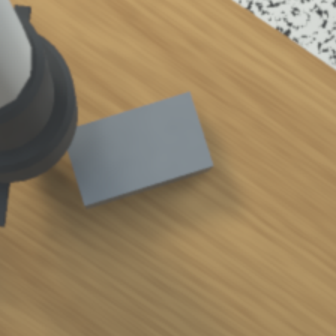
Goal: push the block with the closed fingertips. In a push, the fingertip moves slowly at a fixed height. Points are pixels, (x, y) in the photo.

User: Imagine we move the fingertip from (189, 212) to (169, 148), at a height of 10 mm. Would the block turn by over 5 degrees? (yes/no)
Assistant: yes
